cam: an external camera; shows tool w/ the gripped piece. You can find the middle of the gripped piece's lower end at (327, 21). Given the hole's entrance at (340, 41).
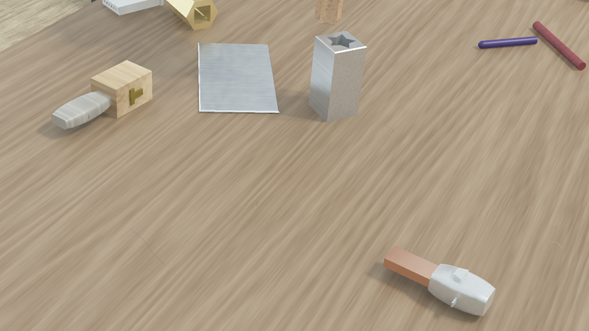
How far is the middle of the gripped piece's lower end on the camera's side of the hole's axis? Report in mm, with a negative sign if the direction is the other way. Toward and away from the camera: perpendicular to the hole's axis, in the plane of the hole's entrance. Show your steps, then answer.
Tip at (327, 21), hole at (340, 41)
Gap along the axis ≈ 2.8 mm
Pushed straight in, it lands at (326, 26)
Its miss has a component of 12.6 px further from the camera
Scale that way ≈ 0.95 px/mm
Offset = 12.6 / 0.95 = 13.3 mm
=> -13.3

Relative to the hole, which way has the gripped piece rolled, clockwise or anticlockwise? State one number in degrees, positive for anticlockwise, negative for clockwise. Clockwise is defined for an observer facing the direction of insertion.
+5
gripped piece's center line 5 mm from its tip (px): (328, 11)
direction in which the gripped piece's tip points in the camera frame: [-0.11, 0.82, 0.56]
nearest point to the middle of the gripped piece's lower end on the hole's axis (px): (341, 35)
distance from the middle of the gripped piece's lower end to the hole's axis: 15.1 mm
